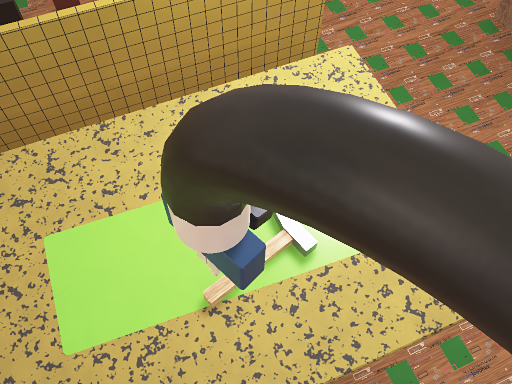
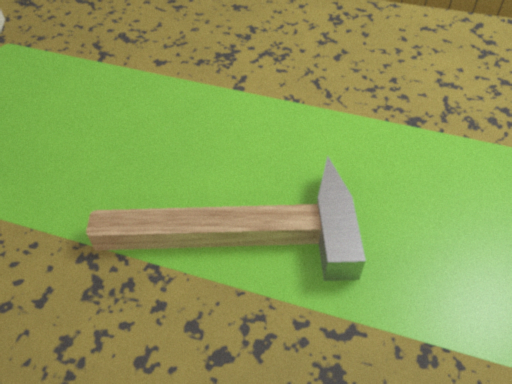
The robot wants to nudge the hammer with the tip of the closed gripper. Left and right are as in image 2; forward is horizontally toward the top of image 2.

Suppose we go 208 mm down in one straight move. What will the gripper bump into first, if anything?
The table
